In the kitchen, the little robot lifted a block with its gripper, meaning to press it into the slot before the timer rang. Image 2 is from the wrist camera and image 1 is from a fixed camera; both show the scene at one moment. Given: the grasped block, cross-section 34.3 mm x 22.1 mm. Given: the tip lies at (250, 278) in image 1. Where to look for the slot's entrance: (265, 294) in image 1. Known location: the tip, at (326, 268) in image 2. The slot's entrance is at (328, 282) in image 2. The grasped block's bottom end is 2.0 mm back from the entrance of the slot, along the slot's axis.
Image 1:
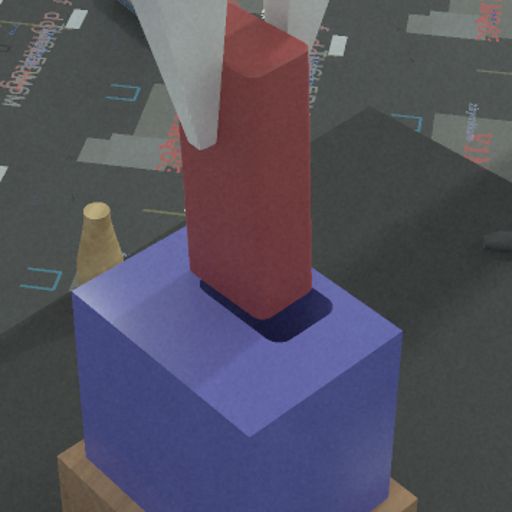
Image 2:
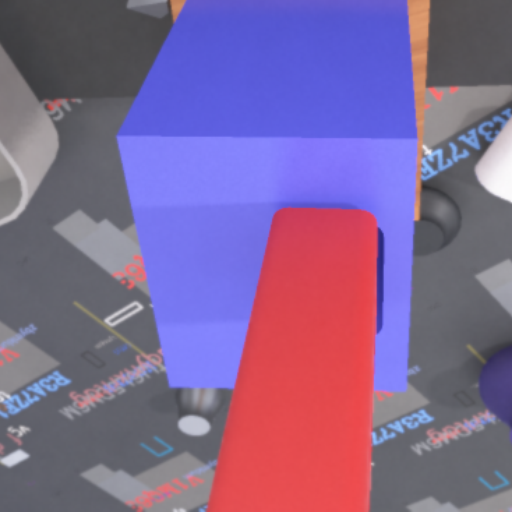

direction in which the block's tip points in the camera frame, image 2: [0.05, -0.50, 0.86]
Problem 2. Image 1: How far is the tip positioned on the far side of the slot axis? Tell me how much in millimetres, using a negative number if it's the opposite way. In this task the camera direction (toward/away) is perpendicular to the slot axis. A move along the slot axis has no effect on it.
4.8
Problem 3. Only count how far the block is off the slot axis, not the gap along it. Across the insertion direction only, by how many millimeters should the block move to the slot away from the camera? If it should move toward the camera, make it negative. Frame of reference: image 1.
-4.8 mm
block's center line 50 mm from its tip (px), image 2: (300, 483)
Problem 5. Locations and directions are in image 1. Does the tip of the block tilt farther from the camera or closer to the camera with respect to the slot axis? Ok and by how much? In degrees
0 degrees
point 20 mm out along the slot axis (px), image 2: (322, 355)
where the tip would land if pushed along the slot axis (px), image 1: (250, 283)
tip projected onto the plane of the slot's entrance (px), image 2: (327, 261)
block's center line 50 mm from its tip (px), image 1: (244, 142)
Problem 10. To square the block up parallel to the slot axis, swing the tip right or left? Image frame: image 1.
left
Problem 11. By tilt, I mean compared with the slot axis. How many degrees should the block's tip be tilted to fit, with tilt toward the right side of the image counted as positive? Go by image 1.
-2°
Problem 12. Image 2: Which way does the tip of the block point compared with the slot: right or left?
Right
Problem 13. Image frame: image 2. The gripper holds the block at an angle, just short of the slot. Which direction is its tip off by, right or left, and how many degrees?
Right, 2 degrees
